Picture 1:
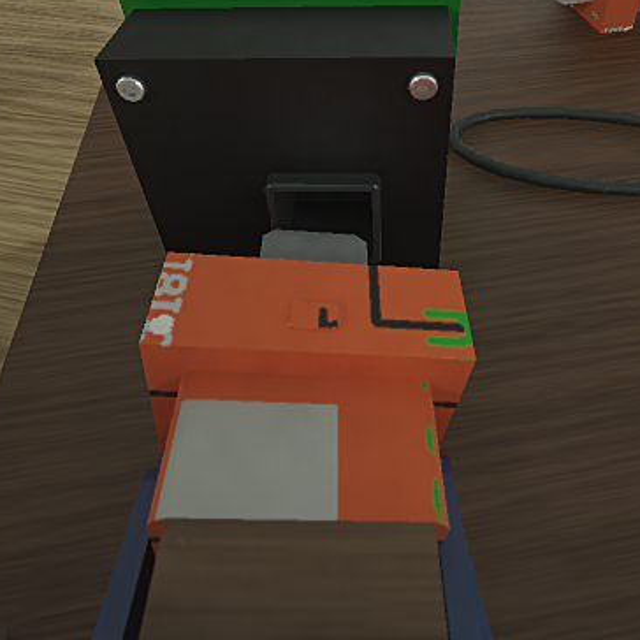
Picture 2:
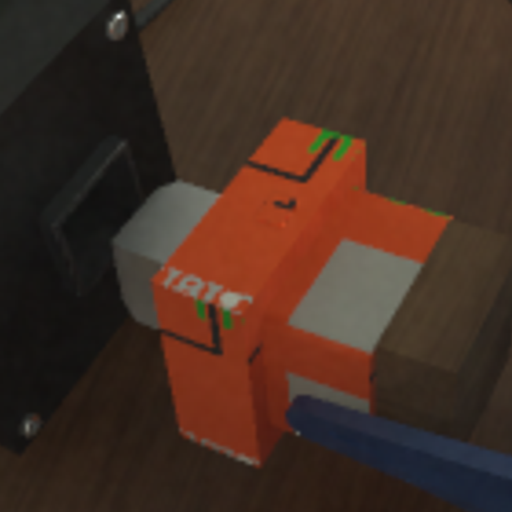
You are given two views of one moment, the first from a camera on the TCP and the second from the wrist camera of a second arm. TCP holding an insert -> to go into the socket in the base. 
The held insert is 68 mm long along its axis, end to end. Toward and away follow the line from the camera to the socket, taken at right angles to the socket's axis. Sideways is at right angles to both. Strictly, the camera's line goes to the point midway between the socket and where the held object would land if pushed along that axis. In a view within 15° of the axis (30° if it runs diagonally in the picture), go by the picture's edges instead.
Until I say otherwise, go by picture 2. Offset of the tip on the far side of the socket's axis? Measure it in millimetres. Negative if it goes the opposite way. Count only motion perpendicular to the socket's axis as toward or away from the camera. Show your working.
Picture 2: tip at [139, 244], socket at [105, 221]
Picture 1: tip at [312, 259], socket at [325, 227]
Let g be the gap along the axis, d the offset away from picture 2's camera, and s the offset downward in picture 2
s ≈ 1.4 mm
In picture 2 it looks 7.7 mm out along the axis: 0.86 g + 0.51 d = 7.7
In picture 1 it looks -1.8 mm across the axis (right is positive): 0.6 d - 0.8 s = -1.8
Solving: g = 9.6 mm, d = -1.1 mm
=> -1.1

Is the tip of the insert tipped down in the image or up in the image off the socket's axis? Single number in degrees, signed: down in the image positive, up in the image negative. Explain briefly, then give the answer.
Tip at [139, 244]
50 mm back along its center line: [387, 332]
If it were straight, that would be at [379, 350]
The difference has a component of 20.2 px up in the image
At about 5.88 px/mm, that's 20.2 / 5.88 = 3.4 mm
Its back end leans asin(3.4 / 50) = 4° that way, so its tip points down in the image
=> 4

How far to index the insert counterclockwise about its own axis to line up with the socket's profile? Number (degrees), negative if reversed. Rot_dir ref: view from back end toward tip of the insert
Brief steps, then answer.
Across its tip, its midline runs from [117, 271] to [161, 219]
Matched to the socket, that would run from [118, 276] to [160, 214]
So it's rolled about 9° clockwise
=> 9

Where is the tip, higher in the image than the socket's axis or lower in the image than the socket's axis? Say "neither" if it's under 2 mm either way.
neither

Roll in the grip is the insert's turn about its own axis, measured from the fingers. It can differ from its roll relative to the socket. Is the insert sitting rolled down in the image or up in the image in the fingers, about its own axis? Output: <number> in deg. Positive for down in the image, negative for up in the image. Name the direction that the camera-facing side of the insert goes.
-9
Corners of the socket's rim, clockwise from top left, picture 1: [272, 191], [371, 192], [373, 259], [284, 258]
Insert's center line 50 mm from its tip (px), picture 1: [298, 528]
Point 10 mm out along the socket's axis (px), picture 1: [321, 262]
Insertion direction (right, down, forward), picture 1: [0.03, -0.66, 0.75]
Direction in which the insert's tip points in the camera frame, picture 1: [-0.03, -0.65, 0.76]
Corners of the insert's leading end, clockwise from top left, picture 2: [156, 189], [166, 247], [123, 300], [110, 241]
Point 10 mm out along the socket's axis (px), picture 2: [147, 240]
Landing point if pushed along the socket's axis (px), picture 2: [99, 226]
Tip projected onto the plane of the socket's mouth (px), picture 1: [317, 225]

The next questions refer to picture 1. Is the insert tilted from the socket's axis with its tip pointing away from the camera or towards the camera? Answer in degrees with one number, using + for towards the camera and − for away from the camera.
-2

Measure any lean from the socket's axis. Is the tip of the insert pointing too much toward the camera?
No
